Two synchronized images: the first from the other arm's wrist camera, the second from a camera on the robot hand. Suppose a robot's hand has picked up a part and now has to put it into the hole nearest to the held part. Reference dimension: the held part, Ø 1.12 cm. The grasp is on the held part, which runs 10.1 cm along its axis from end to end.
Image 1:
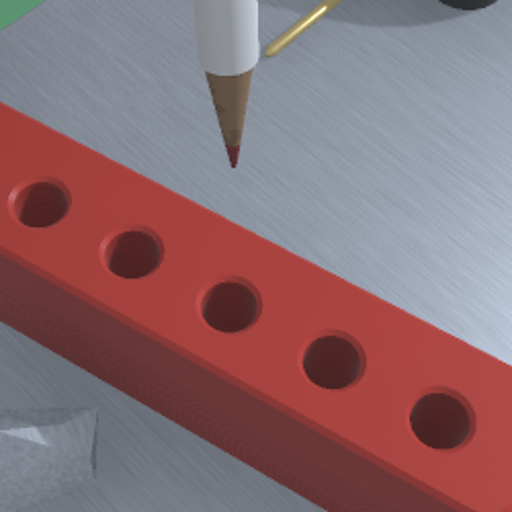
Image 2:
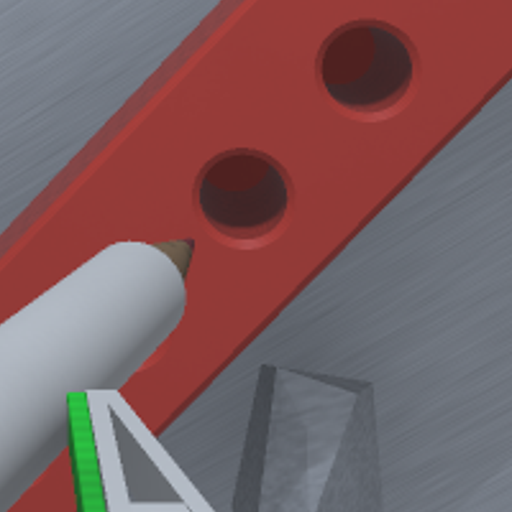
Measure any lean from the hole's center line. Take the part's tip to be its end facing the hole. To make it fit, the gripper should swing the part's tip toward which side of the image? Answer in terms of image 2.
Left
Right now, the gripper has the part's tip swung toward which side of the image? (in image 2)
Right
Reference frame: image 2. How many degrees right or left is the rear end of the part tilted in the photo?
13° left.
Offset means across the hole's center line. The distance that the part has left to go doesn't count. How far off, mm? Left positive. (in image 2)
8 mm
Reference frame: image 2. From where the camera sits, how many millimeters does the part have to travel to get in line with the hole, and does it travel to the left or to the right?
8 mm, to the right
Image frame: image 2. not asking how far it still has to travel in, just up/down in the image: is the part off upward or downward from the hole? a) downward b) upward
b
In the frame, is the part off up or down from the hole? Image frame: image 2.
up
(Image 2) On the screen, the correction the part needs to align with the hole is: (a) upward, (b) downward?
(b) downward
